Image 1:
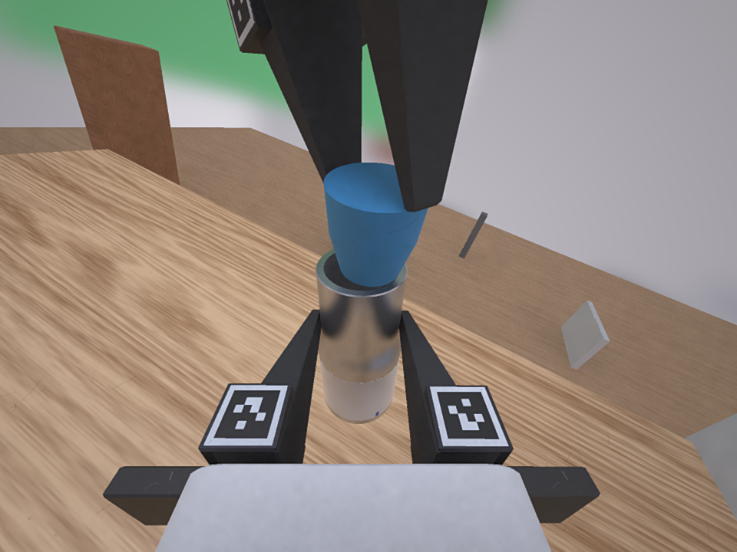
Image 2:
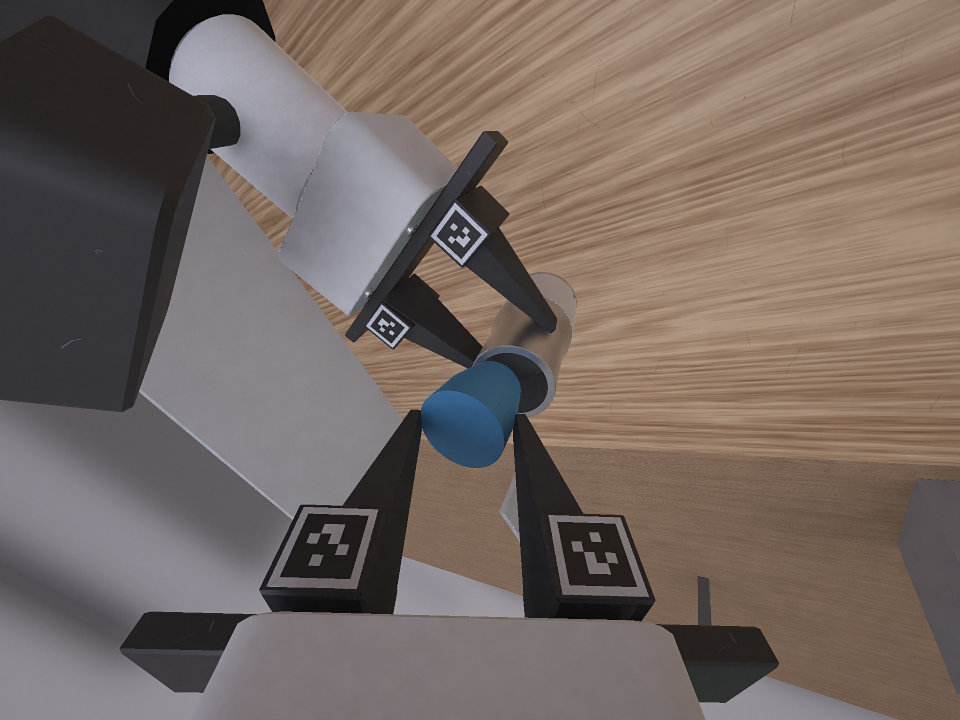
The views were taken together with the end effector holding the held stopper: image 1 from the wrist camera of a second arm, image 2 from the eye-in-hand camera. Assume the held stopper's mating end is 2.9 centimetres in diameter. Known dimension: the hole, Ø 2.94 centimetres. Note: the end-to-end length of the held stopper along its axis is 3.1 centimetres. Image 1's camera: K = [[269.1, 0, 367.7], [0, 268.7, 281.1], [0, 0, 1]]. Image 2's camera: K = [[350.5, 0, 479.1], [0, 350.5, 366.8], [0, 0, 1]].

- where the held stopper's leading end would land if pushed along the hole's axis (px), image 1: x=369, y=274
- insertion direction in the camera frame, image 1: [-0.03, 0.79, 0.61]
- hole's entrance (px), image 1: x=361, y=266
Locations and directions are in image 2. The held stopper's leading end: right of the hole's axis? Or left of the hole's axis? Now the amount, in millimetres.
left, 6 mm
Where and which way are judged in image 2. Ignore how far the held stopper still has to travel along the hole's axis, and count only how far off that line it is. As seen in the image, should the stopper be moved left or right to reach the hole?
Right
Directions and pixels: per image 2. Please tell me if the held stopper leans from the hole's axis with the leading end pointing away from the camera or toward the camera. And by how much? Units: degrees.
away, 1 deg
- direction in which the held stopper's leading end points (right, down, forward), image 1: [-0.07, 0.70, 0.71]
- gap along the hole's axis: 4 mm
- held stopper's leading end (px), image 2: x=494, y=385
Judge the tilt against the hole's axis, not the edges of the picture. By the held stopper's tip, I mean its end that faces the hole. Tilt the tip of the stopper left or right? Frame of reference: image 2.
Left
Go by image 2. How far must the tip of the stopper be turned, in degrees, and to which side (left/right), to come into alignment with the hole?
7 degrees, left
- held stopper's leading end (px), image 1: x=370, y=264
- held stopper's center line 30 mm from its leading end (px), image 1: x=378, y=185
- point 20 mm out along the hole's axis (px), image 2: x=499, y=415
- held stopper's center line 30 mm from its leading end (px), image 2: x=461, y=430
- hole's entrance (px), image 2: x=511, y=384
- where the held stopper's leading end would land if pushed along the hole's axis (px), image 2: x=497, y=379
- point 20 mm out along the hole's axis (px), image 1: x=362, y=218
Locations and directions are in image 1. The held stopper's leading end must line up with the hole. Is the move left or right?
left
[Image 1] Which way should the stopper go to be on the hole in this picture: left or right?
left
